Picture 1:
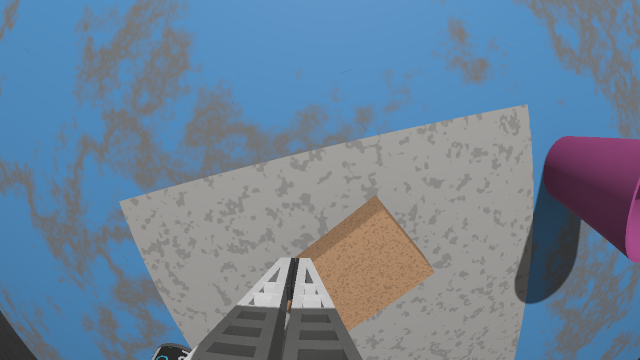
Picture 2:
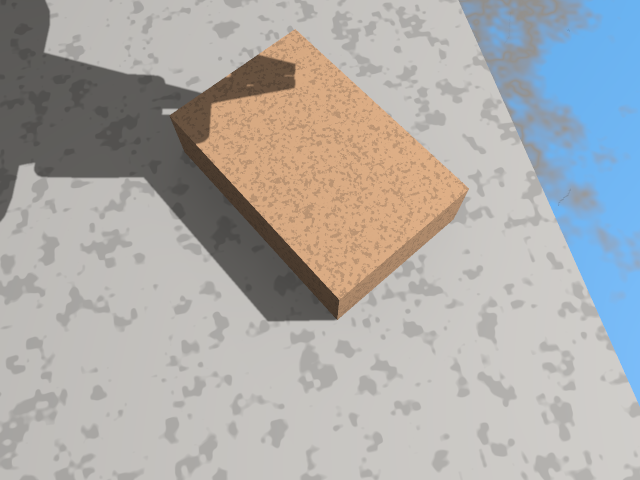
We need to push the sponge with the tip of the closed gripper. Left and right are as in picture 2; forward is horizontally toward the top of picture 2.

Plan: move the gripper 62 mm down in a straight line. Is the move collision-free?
Yes.
